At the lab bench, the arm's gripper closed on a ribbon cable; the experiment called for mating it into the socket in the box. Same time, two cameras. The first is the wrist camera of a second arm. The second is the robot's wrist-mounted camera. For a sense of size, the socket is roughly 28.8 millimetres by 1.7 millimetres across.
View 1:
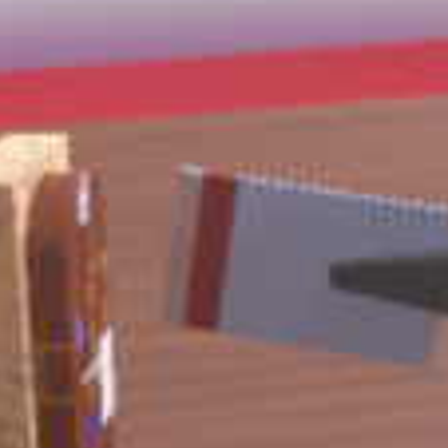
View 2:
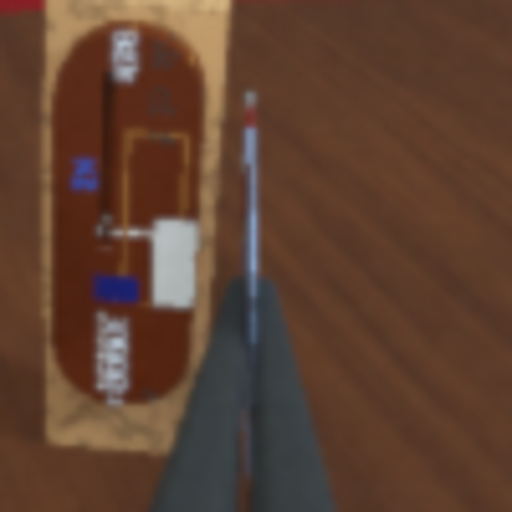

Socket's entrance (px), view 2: (106, 163)

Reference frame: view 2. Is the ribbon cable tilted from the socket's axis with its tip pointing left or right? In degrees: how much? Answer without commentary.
Left, 3°
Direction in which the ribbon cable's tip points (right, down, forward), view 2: [-0.06, -0.51, 0.86]
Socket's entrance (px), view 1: (85, 309)

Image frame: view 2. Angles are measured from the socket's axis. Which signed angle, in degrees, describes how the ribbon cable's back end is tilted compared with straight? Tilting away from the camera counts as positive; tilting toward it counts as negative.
+7°

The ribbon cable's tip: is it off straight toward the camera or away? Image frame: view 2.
Toward, by 7°.
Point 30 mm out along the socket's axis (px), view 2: (77, 256)
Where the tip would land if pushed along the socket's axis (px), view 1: (118, 244)
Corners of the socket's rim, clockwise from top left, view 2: (103, 73), (114, 74), (109, 247), (99, 247)

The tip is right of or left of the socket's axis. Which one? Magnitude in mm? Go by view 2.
Right, 20.6 mm

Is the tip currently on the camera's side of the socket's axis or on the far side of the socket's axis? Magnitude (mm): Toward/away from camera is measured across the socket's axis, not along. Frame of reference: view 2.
Camera's side, 6.1 mm

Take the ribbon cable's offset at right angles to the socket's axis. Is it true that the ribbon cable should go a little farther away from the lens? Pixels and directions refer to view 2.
Yes
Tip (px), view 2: (246, 177)
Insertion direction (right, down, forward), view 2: [-0.03, -0.38, 0.92]
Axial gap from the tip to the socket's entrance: 8.9 mm
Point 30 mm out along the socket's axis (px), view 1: (276, 321)
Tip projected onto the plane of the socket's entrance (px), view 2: (247, 152)
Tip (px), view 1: (169, 247)
